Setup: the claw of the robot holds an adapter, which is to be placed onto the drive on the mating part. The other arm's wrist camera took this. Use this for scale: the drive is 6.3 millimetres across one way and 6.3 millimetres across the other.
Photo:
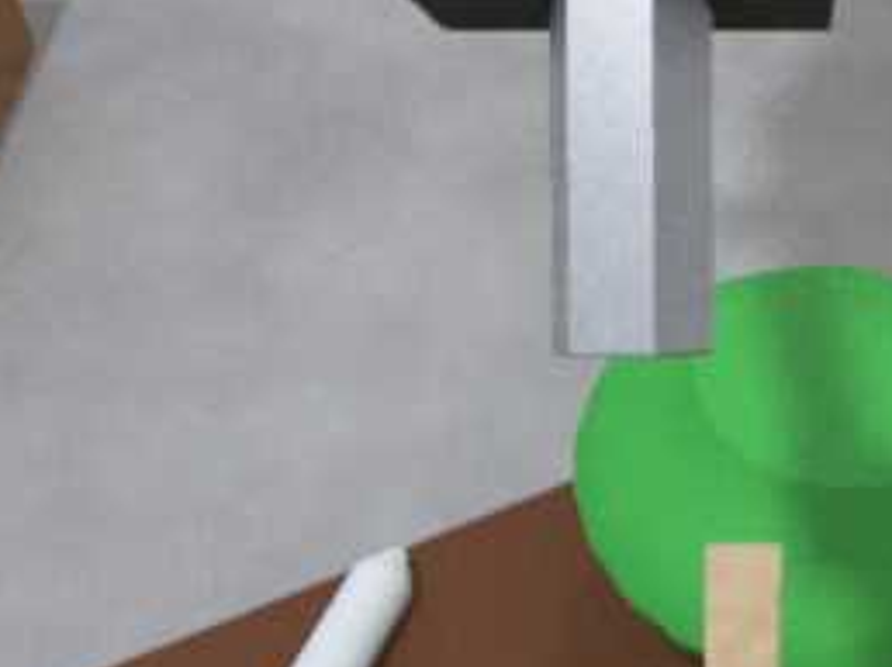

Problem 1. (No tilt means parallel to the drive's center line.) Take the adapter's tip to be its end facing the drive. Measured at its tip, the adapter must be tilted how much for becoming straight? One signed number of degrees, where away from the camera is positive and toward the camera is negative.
+17°
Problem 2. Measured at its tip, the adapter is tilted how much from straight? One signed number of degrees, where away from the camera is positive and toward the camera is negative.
-17°
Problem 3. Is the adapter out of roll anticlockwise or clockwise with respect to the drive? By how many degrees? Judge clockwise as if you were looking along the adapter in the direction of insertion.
19° anticlockwise
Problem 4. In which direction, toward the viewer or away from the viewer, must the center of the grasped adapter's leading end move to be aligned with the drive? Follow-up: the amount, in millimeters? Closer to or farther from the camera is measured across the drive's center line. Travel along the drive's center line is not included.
3.1 mm away
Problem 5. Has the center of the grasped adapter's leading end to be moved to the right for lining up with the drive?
yes
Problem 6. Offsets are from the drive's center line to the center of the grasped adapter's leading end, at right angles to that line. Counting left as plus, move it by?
-8.8 mm
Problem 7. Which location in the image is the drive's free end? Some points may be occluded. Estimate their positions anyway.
(743, 561)
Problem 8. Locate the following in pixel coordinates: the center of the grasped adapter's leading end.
(632, 354)
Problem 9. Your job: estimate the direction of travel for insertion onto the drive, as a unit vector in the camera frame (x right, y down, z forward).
[0.00, 0.96, 0.28]
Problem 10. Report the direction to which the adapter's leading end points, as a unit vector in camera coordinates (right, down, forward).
[0.01, 1.00, -0.02]
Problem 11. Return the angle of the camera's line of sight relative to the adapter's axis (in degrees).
88
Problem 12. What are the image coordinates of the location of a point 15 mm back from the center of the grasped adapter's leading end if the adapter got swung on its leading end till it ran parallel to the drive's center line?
(628, 167)
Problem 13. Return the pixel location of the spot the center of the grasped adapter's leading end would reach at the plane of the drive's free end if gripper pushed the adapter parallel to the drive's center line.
(637, 581)
